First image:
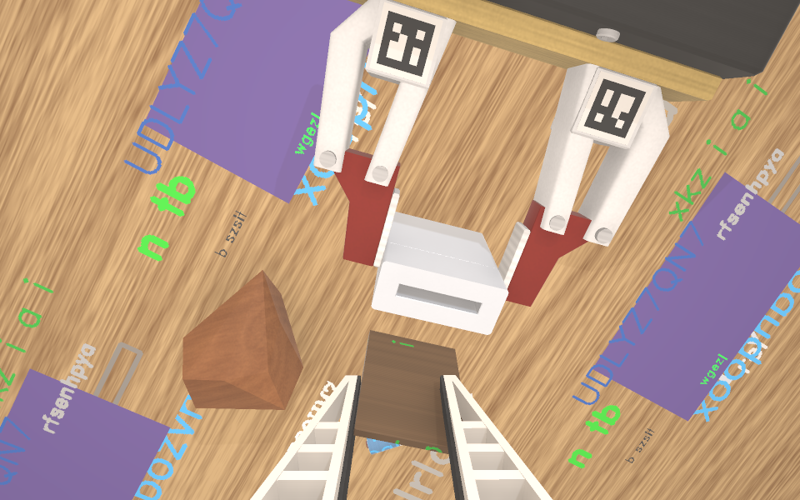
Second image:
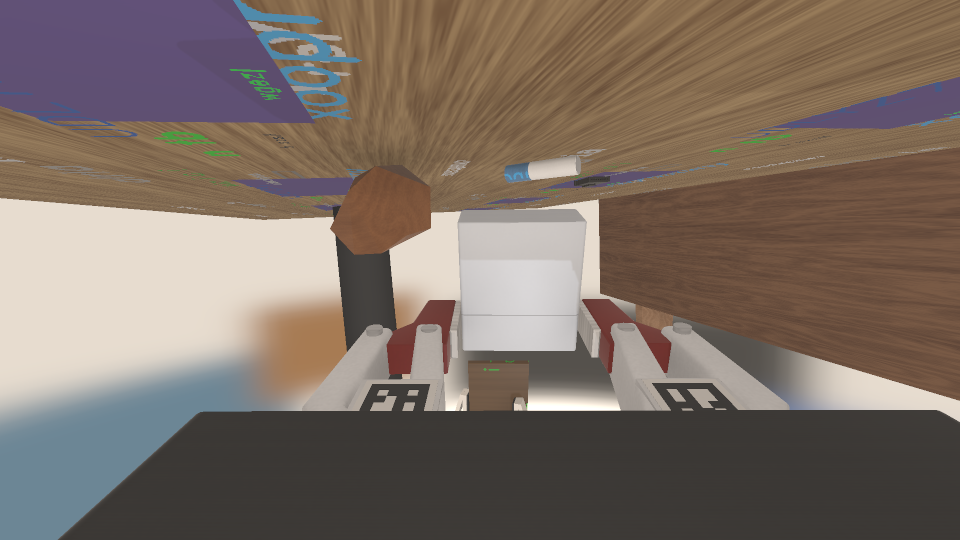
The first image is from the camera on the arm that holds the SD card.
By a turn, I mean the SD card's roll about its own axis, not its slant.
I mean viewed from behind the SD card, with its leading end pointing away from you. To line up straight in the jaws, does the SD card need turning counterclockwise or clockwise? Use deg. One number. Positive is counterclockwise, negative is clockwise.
+14.5
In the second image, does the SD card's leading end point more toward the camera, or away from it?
Toward
